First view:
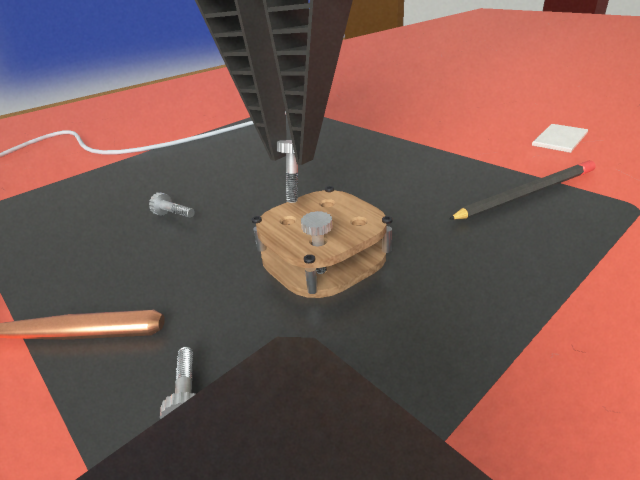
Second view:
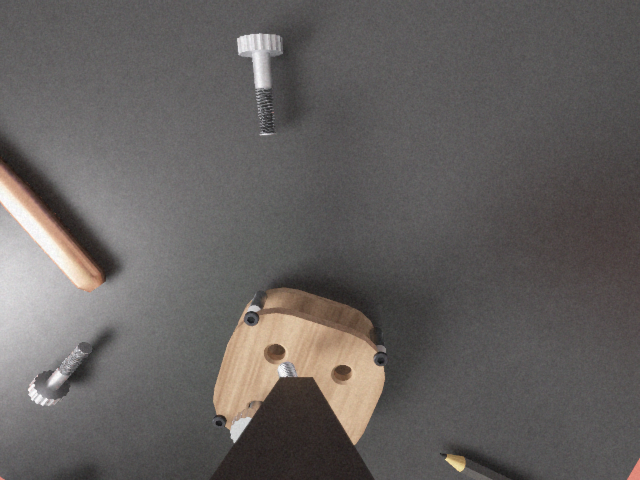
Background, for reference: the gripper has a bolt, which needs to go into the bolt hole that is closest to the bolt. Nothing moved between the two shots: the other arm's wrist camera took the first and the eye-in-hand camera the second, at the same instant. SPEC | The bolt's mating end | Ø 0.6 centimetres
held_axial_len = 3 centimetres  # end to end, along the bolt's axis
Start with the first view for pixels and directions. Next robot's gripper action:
Tilt the bolt's back end 7° left and 13° to the near side, pivoting on its tip. Shift the bolt 3 mm left and 4 mm to the near side. Then slide it straight in.
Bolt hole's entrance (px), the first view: (288, 220)
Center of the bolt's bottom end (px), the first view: (291, 201)
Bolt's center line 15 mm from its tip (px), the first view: (291, 171)
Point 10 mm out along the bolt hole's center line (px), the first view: (286, 203)
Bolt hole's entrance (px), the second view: (276, 353)
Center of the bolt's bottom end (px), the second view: (286, 368)
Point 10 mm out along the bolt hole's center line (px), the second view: (271, 370)
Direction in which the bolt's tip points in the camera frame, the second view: [-0.22, -0.22, 0.95]
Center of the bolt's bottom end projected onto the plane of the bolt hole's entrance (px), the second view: (289, 354)
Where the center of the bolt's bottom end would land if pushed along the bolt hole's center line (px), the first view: (293, 216)
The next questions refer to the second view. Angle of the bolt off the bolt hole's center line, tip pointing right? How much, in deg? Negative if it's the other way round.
-13
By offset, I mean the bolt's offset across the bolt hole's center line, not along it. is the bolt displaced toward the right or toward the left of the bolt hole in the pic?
toward the right
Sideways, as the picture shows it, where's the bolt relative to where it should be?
Too far right
